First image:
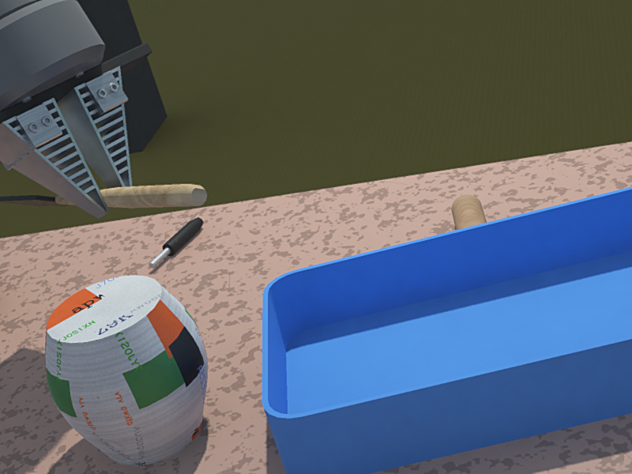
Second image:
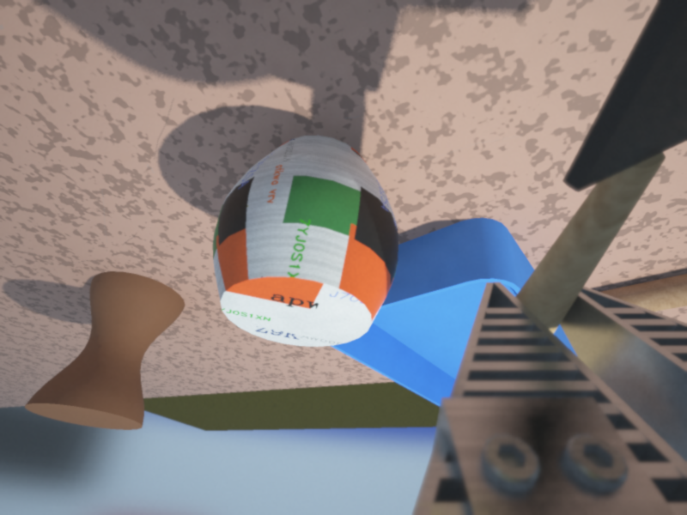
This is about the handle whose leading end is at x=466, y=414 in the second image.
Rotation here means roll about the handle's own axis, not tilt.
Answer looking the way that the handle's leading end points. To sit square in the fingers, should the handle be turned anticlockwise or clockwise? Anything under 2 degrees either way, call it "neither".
clockwise
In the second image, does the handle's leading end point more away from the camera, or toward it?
away
